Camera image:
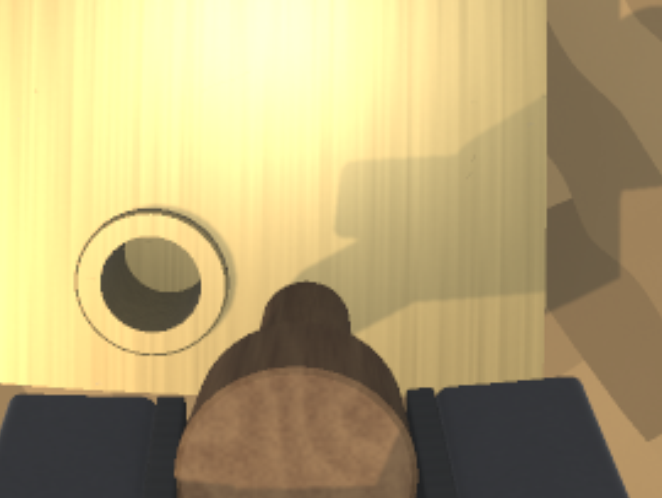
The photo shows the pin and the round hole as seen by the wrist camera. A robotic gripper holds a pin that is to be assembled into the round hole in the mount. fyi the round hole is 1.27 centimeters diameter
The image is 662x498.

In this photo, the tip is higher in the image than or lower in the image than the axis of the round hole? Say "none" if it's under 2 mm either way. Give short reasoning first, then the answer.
Tip at (306, 322), round hole at (150, 284)
Gap along the axis ≈ 3.5 mm
Pushed straight in, it lands at (305, 316)
Its miss has a component of 30.1 px toward the bottom of the picture
Scale that way ≈ 7.6 px/mm
Offset = 30.1 / 7.6 = 4.0 mm
=> Lower
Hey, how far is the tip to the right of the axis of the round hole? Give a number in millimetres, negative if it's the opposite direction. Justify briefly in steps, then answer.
Tip at (306, 322), round hole at (150, 284)
Gap along the axis ≈ 3.5 mm
Pushed straight in, it lands at (305, 316)
Its miss has a component of 155.1 px to the right
Scale that way ≈ 8.09 px/mm
Offset = 155.1 / 8.09 = 19.2 mm
=> +19.2
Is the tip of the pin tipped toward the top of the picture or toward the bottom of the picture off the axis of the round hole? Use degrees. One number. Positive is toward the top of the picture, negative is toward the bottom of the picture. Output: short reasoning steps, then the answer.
Tip at (306, 322)
50 mm back along its center line: (299, 429)
If it were straight, that would be at (315, 442)
The difference has a component of 13.1 px toward the top of the picture
At about 10.48 px/mm, that's 13.1 / 10.48 = 1.2 mm
Its tail end leans asin(1.2 / 50) = 1° that way, so its tip points toward the bottom of the picture
=> -1
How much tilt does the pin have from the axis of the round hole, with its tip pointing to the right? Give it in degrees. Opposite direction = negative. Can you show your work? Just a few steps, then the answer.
Tip at (306, 322)
50 mm back along its center line: (299, 429)
If it were straight, that would be at (315, 442)
The difference has a component of 16.3 px to the left
At about 11.68 px/mm, that's 16.3 / 11.68 = 1.4 mm
Its tail end leans asin(1.4 / 50) = 2° that way, so its tip points to the right
=> +2
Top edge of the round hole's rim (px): (150, 236)
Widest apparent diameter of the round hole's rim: 102 px
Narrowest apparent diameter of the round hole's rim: 95 px
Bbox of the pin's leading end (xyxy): [262, 281, 349, 363]
